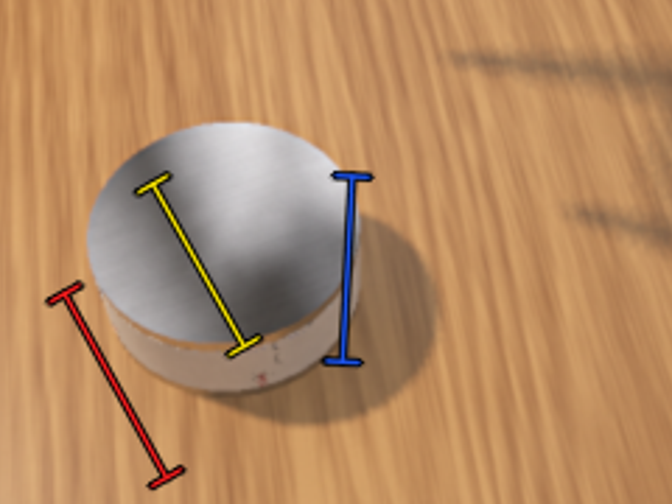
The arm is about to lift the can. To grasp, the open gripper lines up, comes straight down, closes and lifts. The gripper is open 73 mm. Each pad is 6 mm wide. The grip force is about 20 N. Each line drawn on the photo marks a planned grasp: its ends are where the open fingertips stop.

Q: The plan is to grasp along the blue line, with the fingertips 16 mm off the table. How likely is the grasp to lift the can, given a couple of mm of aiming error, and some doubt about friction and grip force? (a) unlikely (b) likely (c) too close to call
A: a
